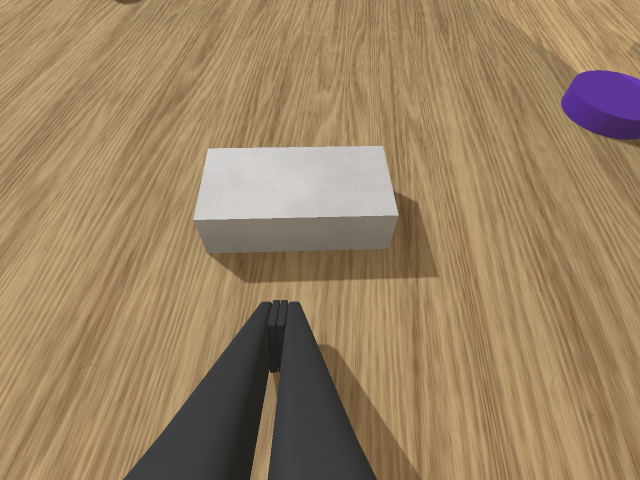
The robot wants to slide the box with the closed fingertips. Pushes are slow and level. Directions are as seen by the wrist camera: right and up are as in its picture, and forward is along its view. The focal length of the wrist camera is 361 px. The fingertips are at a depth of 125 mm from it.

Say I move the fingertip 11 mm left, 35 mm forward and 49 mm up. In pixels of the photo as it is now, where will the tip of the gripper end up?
(265, 193)

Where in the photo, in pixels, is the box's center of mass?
(297, 198)

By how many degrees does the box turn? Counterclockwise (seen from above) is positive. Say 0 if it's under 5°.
-36

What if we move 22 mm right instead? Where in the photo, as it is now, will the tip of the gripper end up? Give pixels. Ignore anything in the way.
(345, 322)

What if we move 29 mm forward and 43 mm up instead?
(288, 206)

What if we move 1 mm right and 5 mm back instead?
(282, 325)

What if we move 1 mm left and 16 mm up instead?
(278, 277)
